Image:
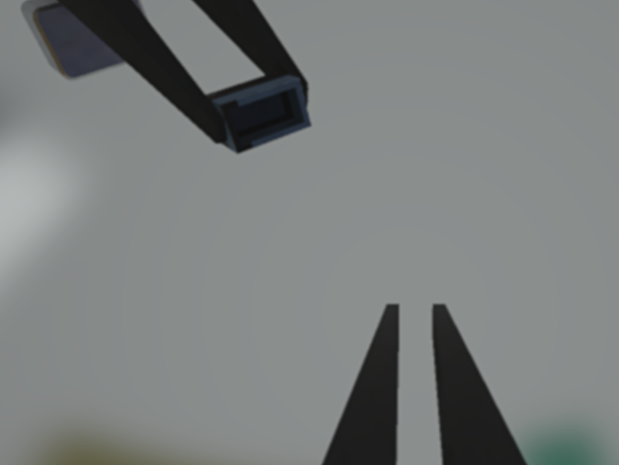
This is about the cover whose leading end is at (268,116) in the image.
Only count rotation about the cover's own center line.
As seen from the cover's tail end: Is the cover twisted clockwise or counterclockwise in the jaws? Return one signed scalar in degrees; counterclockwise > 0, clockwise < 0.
1
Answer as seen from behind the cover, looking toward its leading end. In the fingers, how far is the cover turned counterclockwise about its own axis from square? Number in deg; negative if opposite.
1
